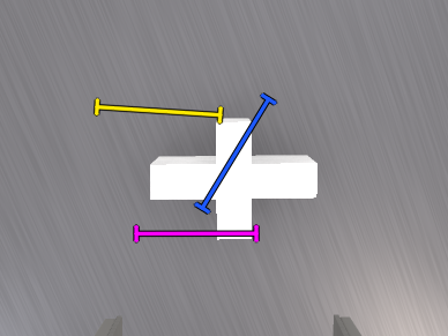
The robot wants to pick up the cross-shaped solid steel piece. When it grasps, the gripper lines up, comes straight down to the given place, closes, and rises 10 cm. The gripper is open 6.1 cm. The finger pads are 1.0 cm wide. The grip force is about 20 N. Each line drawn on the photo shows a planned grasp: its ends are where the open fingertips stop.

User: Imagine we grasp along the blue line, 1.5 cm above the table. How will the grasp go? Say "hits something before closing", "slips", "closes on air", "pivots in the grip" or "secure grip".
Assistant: secure grip
